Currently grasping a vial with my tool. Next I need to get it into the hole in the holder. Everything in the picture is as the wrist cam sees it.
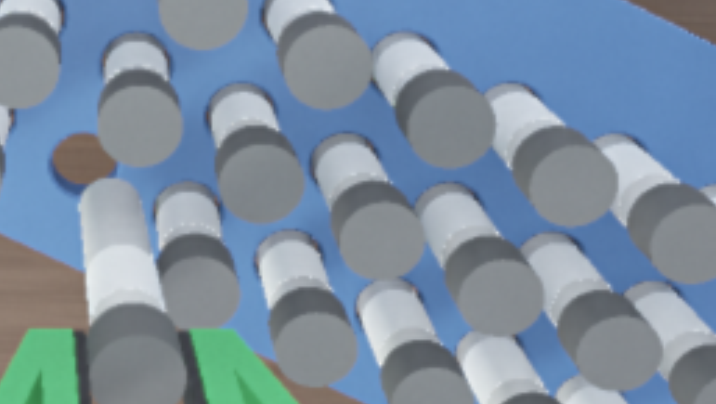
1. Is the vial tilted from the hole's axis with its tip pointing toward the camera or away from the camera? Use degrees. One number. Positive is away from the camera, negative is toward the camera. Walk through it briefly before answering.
If it were straight, the vial would be seen about 23° from end-on
It's seen about 24° from end-on
Its back end leans 24 - 23 = 1° away from the camera, so its tip points toward the camera
Final answer: -1
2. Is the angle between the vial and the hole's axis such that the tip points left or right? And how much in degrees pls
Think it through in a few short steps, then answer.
Tip at [110, 203]
30 mm back along its center line: [127, 310]
If it were straight, that would be at [109, 304]
The difference has a component of 17.5 px right
At about 8.73 px/mm, that's 17.5 / 8.73 = 2.0 mm
Its back end leans asin(2.0 / 30) = 4° that way, so its tip points left
Final answer: Left, 4°
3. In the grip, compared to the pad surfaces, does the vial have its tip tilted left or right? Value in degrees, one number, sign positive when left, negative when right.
0
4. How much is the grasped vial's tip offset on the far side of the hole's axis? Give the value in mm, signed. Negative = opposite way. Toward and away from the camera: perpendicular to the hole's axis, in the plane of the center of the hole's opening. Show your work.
Tip at [110, 203], hole at [84, 165]
Gap along the axis ≈ 4.8 mm
Pushed straight in, it lands at [110, 190]
Its miss has a component of 23.6 px away from the camera
Scale that way ≈ 6.64 px/mm
Offset = 23.6 / 6.64 = 3.6 mm
Final answer: 3.6
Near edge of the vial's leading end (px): [111, 177]
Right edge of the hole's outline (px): [118, 166]
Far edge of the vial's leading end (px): [109, 228]
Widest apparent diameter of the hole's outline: 67 px
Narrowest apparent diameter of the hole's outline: 63 px
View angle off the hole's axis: 21°
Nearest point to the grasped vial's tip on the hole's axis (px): [83, 178]
